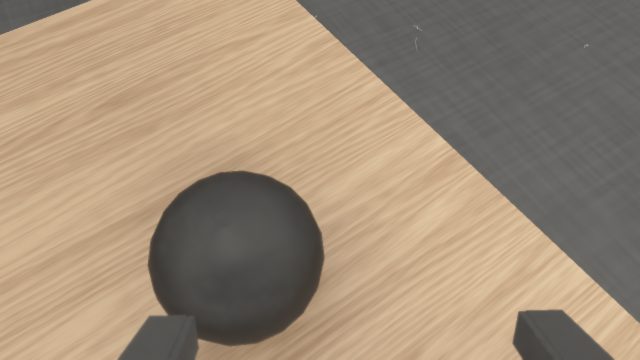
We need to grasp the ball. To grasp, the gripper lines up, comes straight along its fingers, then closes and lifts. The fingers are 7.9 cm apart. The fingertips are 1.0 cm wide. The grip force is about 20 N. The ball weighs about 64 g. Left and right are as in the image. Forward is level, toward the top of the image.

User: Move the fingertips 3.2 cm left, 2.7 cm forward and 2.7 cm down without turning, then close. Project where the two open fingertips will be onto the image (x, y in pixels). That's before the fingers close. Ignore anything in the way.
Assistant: (134, 263) and (368, 260)

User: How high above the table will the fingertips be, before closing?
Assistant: 3.2 cm

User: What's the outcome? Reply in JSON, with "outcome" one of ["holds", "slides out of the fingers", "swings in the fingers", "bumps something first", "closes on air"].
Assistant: {"outcome": "holds"}
